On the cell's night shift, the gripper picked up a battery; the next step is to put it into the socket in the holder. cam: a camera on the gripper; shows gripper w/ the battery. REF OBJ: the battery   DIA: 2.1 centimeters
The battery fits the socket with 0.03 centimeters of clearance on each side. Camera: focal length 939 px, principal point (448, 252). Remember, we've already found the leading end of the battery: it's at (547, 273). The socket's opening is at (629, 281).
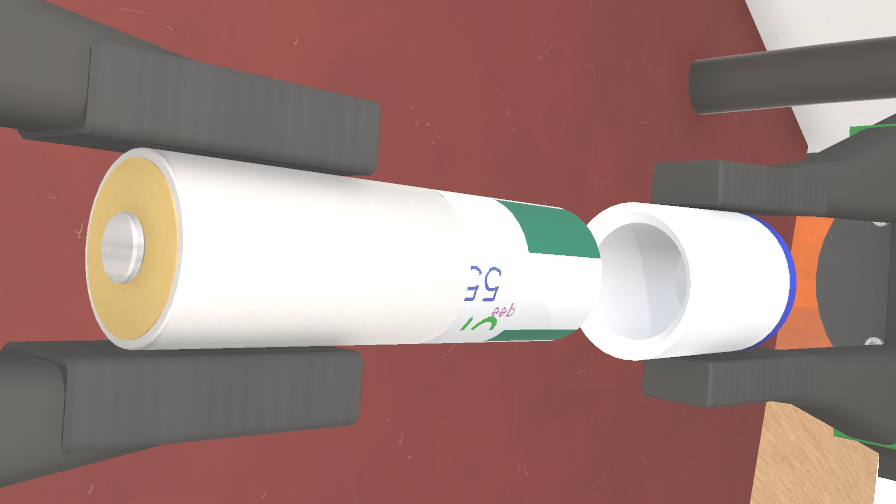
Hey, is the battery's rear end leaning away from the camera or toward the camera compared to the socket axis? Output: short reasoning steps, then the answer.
If it were straight, the battery would be seen about 40° from end-on
It's seen about 38° from end-on
Its rear end leans 40 - 38 = 2° toward the camera, so its tip points away from the camera
Final answer: toward

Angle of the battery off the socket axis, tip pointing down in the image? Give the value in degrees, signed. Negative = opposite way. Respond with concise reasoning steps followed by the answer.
Tip at (547, 273)
50 mm back along its center line: (287, 257)
If it were straight, that would be at (275, 270)
The difference has a component of 12.9 px up in the image
At about 8.39 px/mm, that's 12.9 / 8.39 = 1.5 mm
Its rear end leans asin(1.5 / 50) = 2° that way, so its tip points down in the image
Final answer: 2

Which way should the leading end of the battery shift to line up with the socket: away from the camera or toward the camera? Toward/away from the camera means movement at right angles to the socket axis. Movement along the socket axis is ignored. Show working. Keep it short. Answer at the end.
Tip at (547, 273), socket at (629, 281)
Gap along the axis ≈ 29.3 mm
Pushed straight in, it lands at (654, 274)
Its miss has a component of 25.3 px toward the camera
Scale that way ≈ 4.65 px/mm
Offset = 25.3 / 4.65 = 5.4 mm
Final answer: away
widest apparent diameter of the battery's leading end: 133 px
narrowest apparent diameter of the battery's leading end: 105 px
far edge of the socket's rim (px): (582, 280)
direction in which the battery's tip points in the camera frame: [0.69, 0.05, 0.72]
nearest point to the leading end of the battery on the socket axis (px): (521, 280)
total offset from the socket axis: 5.6 mm
